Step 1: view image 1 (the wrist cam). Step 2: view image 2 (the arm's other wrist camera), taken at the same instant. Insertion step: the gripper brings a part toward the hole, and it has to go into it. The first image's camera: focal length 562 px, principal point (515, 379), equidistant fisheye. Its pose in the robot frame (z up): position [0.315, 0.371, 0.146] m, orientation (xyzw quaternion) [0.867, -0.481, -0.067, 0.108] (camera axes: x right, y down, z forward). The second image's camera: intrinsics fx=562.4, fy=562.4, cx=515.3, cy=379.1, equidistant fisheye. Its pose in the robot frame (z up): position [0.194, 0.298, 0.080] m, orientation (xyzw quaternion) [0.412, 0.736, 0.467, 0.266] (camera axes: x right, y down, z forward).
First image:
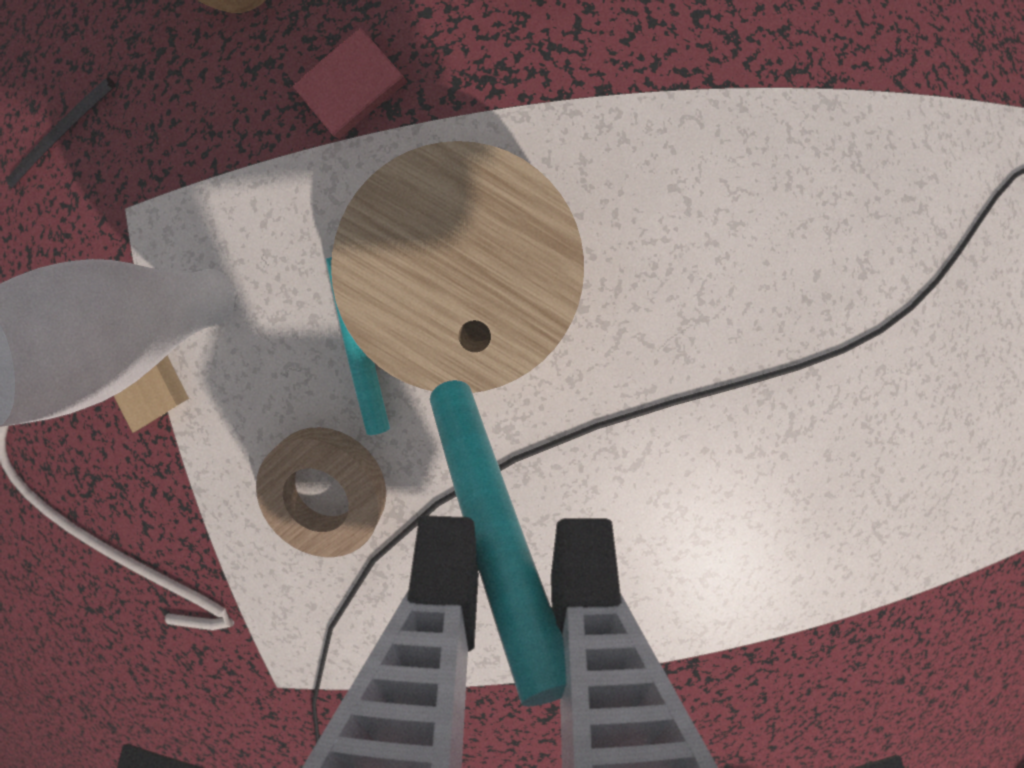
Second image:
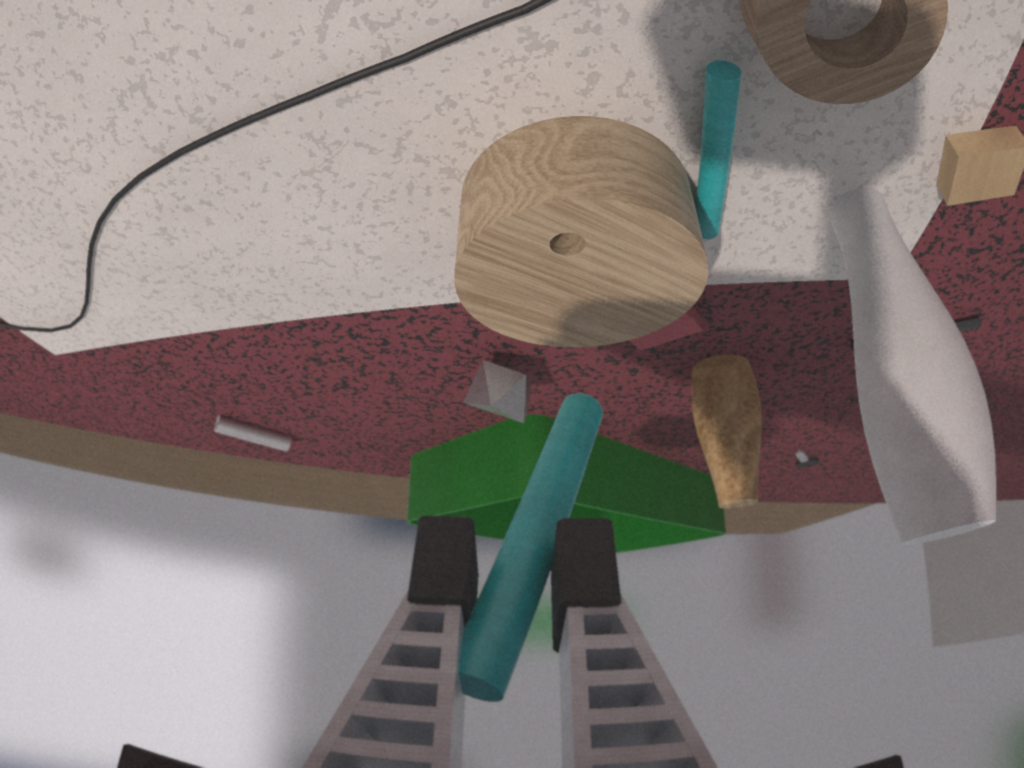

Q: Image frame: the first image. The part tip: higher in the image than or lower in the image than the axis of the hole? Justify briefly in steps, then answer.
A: Tip at (450, 396), hole at (474, 336)
Gap along the axis ≈ 47.3 mm
Pushed straight in, it lands at (471, 350)
Its miss has a component of 13.7 px down in the image
Scale that way ≈ 3.43 px/mm
Offset = 13.7 / 3.43 = 4.0 mm
So: Lower

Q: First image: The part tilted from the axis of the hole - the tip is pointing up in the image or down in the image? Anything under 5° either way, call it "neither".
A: Up

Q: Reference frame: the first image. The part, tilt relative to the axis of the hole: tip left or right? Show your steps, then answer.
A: Tip at (450, 396)
50 mm back along its center line: (524, 617)
If it were straight, that would be at (401, 510)
The difference has a component of 110.7 px right
At about 7.31 px/mm, that's 110.7 / 7.31 = 15.1 mm
Its rear end leans asin(15.1 / 50) = 18° that way, so its tip points left
So: Left
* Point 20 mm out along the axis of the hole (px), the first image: (467, 350)
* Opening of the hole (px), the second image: (567, 244)
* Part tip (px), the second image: (582, 410)
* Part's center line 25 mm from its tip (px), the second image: (550, 496)
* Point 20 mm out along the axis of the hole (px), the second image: (571, 310)
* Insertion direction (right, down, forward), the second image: [0.01, -0.91, 0.42]
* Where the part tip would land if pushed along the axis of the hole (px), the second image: (572, 234)

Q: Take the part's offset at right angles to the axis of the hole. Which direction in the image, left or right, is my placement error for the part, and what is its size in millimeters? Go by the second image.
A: Right, 1.4 mm

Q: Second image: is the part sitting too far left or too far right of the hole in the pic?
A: too far right
